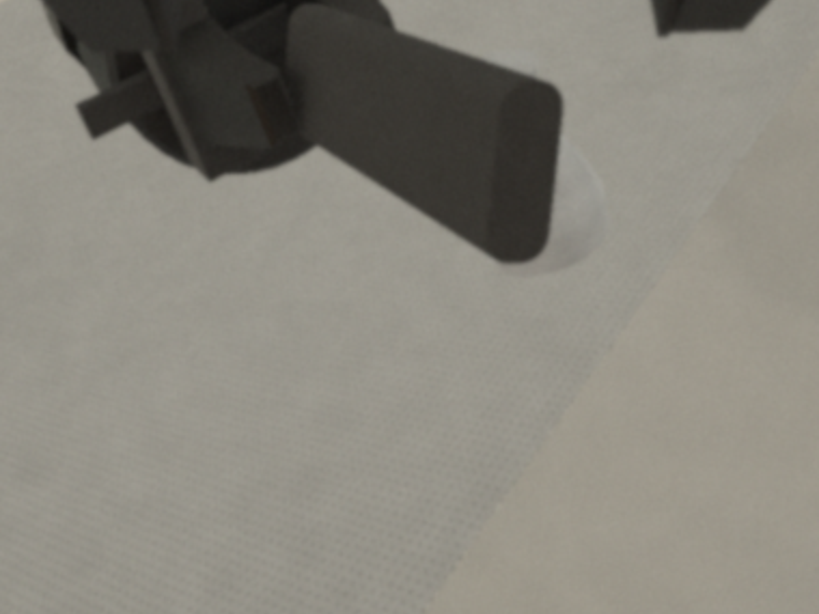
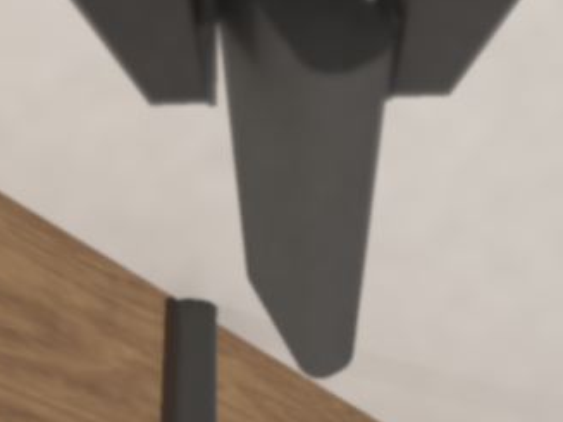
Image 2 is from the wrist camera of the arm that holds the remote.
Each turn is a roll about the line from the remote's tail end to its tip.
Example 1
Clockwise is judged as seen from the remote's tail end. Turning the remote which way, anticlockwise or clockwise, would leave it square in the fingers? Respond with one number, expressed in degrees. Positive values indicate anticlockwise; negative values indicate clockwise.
-27
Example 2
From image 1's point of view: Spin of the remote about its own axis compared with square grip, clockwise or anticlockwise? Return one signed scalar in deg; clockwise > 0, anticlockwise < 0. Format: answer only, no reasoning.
27
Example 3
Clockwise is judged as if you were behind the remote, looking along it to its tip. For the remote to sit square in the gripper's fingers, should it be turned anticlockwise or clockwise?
Clockwise
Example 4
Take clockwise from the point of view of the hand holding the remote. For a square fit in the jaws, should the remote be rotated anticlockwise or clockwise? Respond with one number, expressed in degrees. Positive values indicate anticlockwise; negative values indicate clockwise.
-27
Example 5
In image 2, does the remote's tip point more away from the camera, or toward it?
Away
